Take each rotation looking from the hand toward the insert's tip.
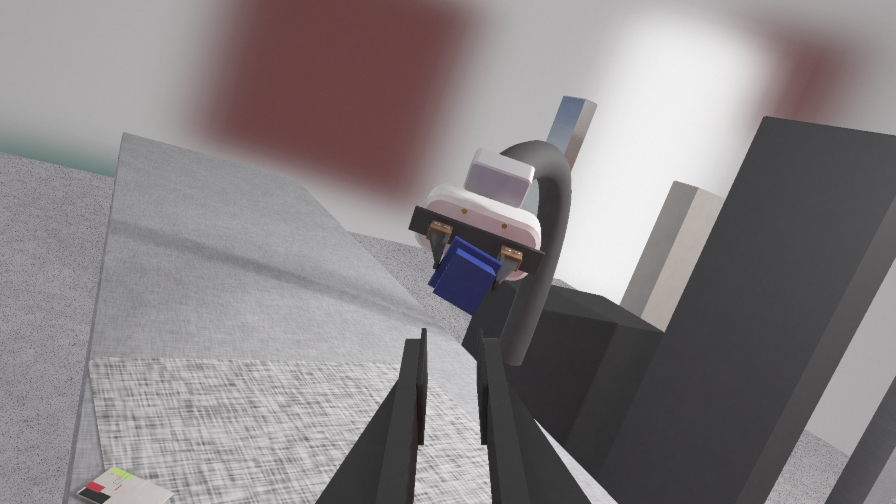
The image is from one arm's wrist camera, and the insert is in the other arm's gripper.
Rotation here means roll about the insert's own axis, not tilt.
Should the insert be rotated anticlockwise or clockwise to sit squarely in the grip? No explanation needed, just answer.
clockwise
